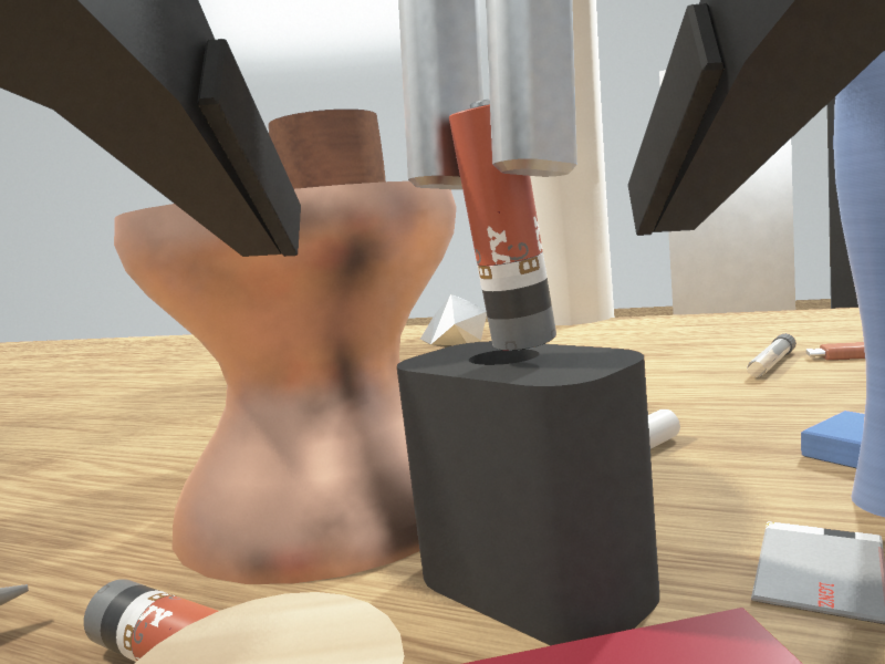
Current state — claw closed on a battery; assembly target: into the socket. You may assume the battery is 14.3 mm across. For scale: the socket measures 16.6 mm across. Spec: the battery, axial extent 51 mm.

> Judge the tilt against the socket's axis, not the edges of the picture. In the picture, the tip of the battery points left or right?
right
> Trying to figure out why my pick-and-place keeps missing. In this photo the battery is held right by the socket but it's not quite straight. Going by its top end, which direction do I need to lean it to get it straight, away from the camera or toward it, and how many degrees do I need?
Away from the camera, 5°
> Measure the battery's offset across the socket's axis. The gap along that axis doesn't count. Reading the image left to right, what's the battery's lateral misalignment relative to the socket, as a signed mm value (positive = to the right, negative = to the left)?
+5 mm
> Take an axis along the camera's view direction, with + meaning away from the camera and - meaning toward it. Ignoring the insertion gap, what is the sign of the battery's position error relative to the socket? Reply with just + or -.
-
